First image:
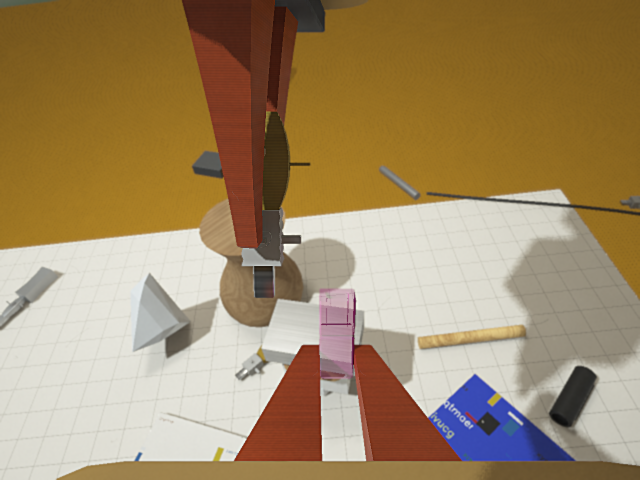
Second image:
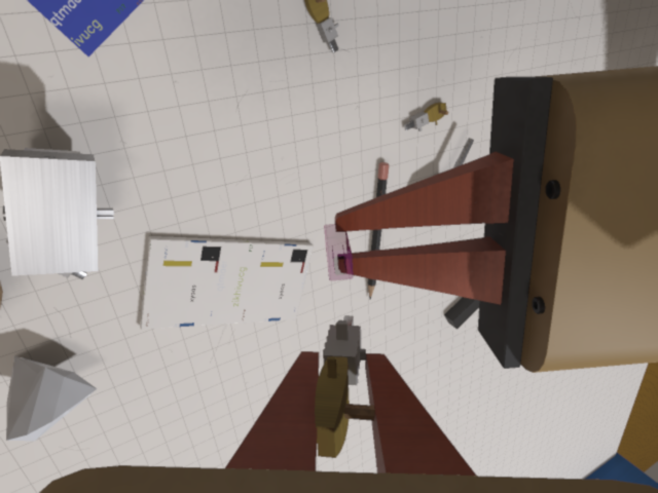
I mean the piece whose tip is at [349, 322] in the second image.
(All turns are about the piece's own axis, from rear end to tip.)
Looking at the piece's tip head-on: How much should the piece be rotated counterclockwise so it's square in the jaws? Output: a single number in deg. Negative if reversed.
4.8
